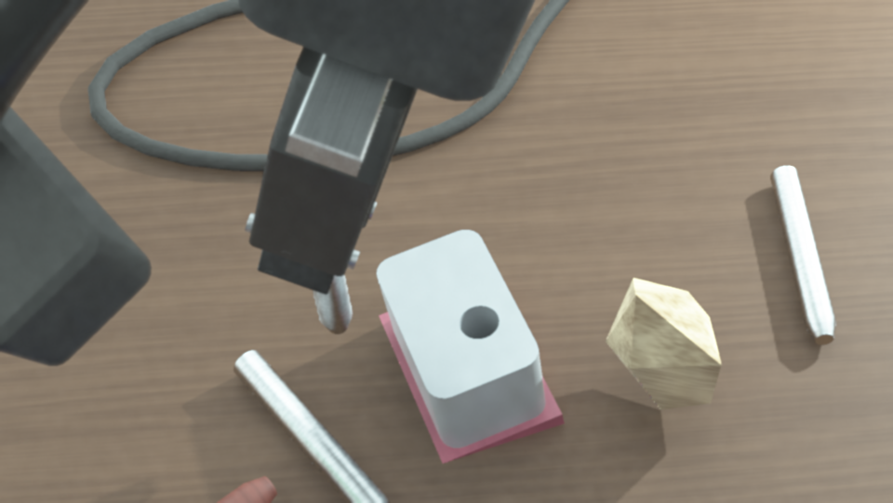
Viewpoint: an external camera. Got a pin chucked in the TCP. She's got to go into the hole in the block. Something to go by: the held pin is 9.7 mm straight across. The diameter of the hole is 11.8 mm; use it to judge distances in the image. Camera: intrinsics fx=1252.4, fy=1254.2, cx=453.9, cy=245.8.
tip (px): (338, 326)
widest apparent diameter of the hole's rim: 40 px
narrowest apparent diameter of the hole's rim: 33 px
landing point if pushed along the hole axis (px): (339, 328)
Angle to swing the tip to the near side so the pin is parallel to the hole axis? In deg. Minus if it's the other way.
-0.2
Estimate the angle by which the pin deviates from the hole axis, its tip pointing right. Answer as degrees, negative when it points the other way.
-4.2
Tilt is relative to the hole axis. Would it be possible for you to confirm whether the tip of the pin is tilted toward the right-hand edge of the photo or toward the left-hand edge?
It is tilted toward the left-hand edge.
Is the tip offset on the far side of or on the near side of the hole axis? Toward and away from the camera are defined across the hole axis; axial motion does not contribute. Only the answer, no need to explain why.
far side
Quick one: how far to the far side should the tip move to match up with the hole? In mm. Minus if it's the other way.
-12
